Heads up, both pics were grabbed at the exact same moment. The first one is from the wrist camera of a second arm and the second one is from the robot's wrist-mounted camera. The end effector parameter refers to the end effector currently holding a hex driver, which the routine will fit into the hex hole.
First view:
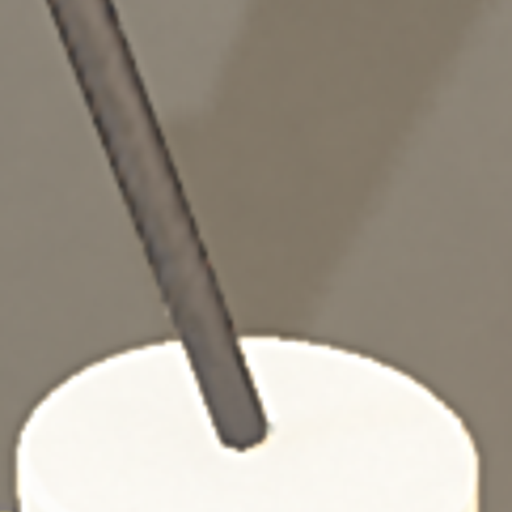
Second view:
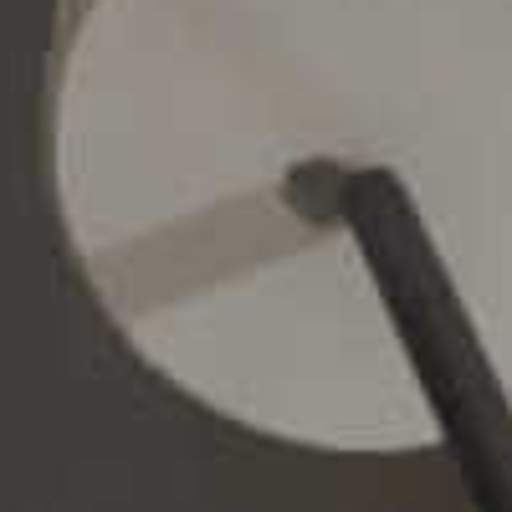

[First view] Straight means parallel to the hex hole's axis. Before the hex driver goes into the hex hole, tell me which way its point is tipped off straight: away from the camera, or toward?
Away

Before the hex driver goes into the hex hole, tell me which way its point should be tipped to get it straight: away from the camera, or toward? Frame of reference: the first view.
Toward

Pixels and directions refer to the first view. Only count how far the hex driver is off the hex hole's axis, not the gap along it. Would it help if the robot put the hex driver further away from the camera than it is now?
Yes

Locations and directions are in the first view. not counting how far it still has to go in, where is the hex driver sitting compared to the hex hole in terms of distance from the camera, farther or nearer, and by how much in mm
nearer, 3.9 mm

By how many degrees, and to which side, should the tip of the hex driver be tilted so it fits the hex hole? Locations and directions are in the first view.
18° to the left

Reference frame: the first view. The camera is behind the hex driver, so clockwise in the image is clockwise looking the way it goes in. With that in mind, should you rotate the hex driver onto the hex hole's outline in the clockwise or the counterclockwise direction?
Rotate it in the counterclockwise direction.

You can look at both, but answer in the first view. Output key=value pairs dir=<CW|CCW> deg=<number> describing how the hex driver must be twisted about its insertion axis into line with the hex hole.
dir=CCW deg=8
